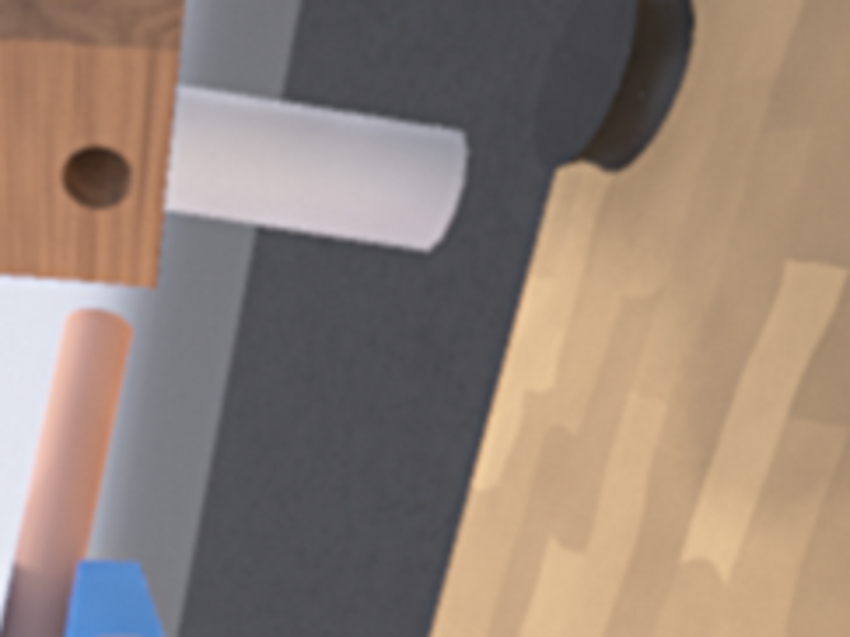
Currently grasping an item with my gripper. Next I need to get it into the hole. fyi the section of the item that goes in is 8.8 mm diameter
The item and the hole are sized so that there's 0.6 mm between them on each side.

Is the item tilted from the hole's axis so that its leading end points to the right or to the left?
Right
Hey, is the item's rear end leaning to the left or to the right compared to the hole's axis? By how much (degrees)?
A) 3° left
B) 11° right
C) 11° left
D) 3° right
A
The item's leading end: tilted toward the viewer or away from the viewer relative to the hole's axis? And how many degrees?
Toward, 22°
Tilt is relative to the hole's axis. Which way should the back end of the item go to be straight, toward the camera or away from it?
Toward the camera, by 22°.
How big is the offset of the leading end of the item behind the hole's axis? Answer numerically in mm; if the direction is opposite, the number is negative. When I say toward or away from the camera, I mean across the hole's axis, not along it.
+3.1
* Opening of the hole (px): (97, 178)
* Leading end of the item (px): (99, 323)
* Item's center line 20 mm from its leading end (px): (67, 471)
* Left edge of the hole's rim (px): (61, 173)
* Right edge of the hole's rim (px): (133, 183)
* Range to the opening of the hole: 16.2 cm
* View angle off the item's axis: 64°
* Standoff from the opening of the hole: 24.4 mm
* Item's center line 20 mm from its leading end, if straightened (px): (82, 441)
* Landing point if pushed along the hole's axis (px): (116, 200)
